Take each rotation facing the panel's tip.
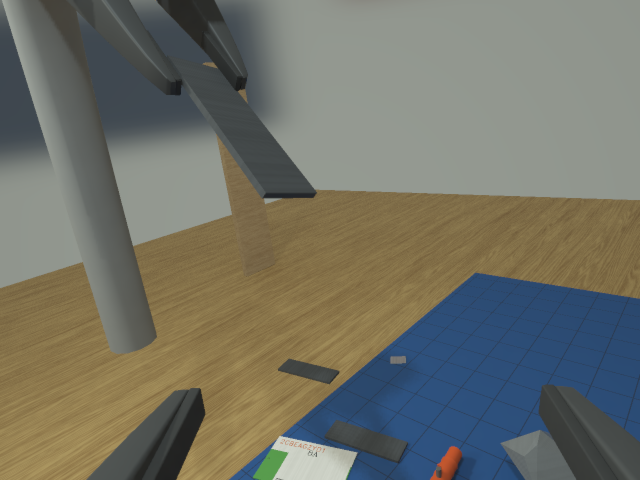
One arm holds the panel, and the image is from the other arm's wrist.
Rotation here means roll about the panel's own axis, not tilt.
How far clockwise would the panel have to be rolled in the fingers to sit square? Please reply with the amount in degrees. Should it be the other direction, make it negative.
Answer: -17
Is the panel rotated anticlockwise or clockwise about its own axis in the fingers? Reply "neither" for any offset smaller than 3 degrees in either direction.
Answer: clockwise
